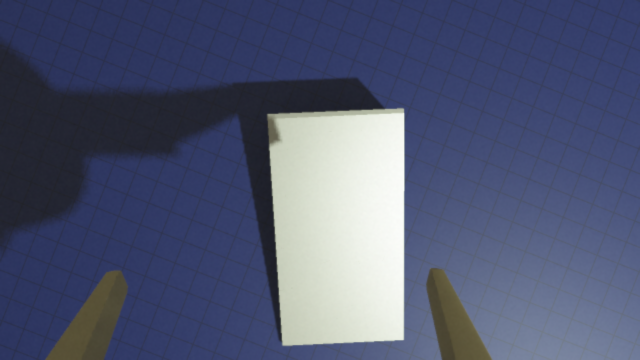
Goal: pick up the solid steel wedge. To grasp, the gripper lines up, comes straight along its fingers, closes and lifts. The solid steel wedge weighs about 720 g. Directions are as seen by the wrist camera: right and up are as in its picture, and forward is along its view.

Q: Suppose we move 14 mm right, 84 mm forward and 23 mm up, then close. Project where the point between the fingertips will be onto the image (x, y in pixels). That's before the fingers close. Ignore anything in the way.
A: (324, 186)

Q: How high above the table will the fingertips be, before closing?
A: 12 mm

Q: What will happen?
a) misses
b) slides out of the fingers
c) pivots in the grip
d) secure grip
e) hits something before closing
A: d
